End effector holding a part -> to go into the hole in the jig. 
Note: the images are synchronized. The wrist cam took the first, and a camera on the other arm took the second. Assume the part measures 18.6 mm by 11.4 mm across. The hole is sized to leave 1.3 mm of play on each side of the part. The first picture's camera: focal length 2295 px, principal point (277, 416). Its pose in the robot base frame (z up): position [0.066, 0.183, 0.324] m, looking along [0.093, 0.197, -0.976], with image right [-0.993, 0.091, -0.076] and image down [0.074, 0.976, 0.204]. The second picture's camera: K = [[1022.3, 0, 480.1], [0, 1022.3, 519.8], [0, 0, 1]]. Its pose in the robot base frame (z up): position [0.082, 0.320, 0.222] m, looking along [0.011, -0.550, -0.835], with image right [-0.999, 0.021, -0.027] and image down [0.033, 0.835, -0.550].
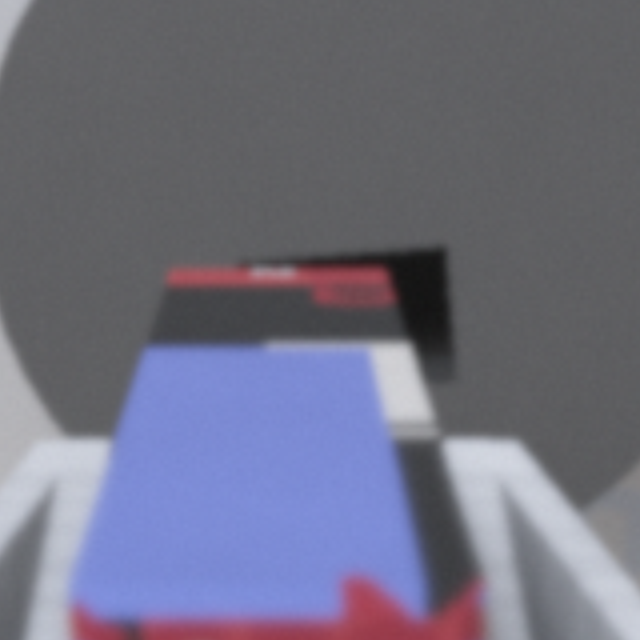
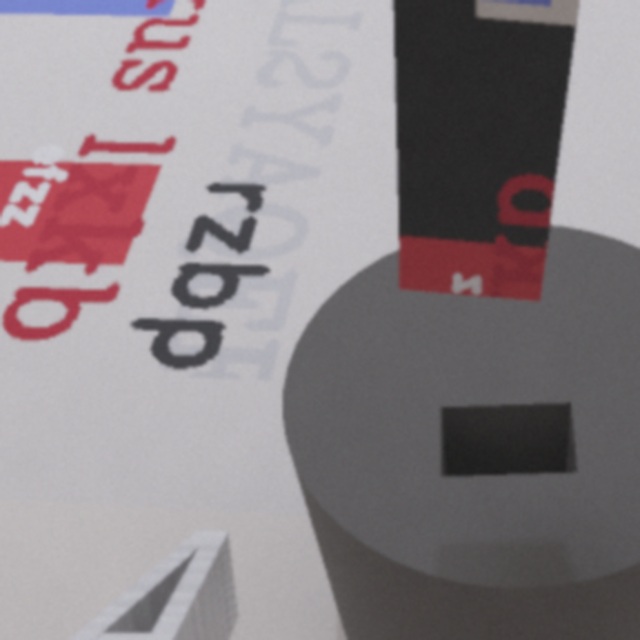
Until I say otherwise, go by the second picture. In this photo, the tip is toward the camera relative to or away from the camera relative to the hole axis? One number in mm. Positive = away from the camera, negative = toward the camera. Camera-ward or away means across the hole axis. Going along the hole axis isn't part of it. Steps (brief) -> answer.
Tip at (472, 271), hole at (507, 439)
Gap along the axis ≈ 31.0 mm
Pushed straight in, it lands at (479, 416)
Its miss has a component of 23.1 px away from the camera
Scale that way ≈ 4.92 px/mm
Offset = 23.1 / 4.92 = 4.7 mm
Final answer: 4.7
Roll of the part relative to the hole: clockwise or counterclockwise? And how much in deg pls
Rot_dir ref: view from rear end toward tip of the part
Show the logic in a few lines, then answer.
Across its tip, its midline runs from (413, 266) to (532, 276)
Matched to the hole, that would run from (412, 270) to (532, 273)
So it's rolled about 5° clockwise
Final answer: 5 deg clockwise
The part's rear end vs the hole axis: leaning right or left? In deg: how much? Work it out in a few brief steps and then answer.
Tip at (472, 271)
30 mm back along its center line: (484, 69)
If it were straight, that would be at (463, 68)
The difference has a component of 20.5 px right
At about 9.0 px/mm, that's 20.5 / 9.0 = 2.3 mm
Its rear end leans asin(2.3 / 30) = 4° that way, so its tip points left
Final answer: 4 deg right
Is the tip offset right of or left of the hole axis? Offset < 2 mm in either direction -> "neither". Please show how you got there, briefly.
Tip at (472, 271), hole at (507, 439)
Gap along the axis ≈ 31.0 mm
Pushed straight in, it lands at (479, 416)
Its miss has a component of 27.7 px left
Scale that way ≈ 6.27 px/mm
Offset = 27.7 / 6.27 = 4.4 mm
Final answer: Left
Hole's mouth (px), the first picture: (347, 322)
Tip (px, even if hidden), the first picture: (277, 331)
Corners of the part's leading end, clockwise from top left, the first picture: (185, 280), (369, 280), (369, 381), (186, 381)
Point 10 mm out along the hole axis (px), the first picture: (343, 339)
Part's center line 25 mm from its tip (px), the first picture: (277, 384)
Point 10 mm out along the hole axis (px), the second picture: (507, 398)
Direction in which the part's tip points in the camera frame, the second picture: [-0.05, 0.55, 0.84]
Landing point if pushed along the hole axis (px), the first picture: (300, 280)
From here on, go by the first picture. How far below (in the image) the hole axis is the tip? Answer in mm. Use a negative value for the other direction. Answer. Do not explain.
-4.3
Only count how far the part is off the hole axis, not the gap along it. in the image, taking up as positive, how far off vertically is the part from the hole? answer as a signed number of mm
+4.3 mm
